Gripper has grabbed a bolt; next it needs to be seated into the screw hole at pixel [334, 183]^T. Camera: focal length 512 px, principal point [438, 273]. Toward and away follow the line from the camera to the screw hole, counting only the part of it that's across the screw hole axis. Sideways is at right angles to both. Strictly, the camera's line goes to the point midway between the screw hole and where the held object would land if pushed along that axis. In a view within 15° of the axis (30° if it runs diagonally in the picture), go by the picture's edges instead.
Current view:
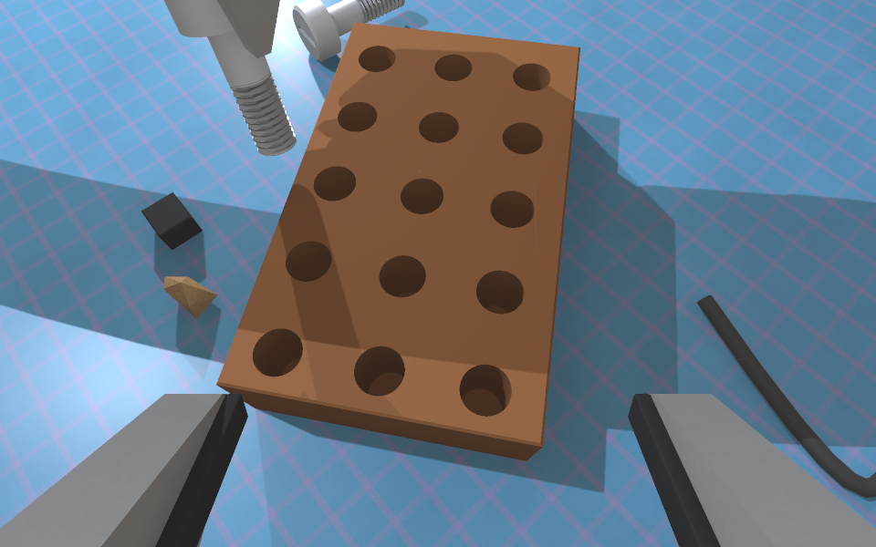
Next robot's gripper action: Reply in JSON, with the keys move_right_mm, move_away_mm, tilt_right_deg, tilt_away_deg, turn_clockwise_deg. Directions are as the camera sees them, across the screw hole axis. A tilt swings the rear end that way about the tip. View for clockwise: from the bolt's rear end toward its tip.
{"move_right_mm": 15.5, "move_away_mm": -18.3, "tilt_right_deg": -1, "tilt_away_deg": -20, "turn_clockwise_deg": 0}
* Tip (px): [277, 145]
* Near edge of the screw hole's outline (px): [341, 199]
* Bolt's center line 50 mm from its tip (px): [222, 12]
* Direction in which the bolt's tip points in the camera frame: [0.14, 0.70, 0.70]
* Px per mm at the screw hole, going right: 2.5

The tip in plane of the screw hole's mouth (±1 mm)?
No
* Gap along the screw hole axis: 10.7 mm
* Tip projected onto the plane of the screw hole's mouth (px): [285, 163]
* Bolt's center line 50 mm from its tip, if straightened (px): [229, 38]
